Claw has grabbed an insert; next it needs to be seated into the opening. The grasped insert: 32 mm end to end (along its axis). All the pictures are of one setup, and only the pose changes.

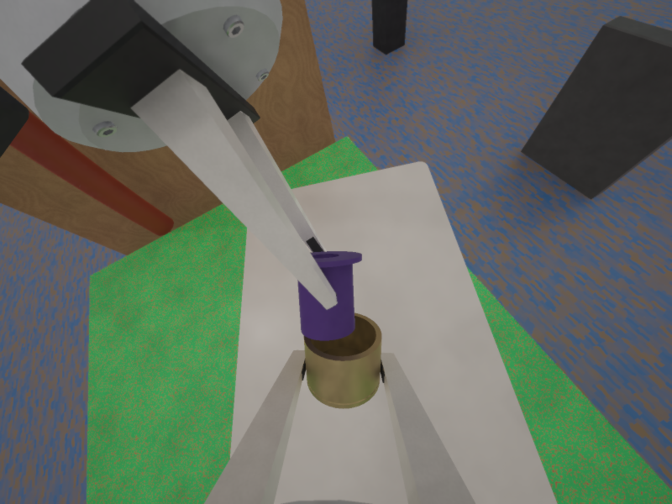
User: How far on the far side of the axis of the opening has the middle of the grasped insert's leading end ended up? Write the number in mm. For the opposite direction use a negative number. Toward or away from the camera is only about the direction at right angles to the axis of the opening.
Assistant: +0.8
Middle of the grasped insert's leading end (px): (328, 327)
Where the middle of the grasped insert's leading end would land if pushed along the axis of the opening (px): (328, 331)

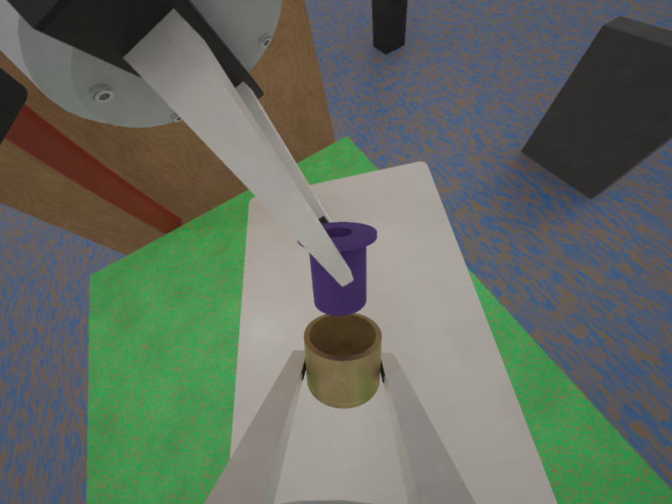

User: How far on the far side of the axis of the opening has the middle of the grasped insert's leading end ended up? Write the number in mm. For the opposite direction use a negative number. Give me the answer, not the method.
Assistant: +6.8
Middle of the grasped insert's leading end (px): (340, 299)
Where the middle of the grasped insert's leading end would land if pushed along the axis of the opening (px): (340, 323)
